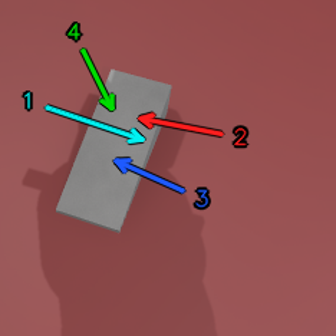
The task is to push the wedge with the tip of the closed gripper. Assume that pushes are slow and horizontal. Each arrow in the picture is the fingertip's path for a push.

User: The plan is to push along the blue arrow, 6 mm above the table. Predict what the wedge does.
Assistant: It slides, and turns clockwise by about 20° (seen from above).
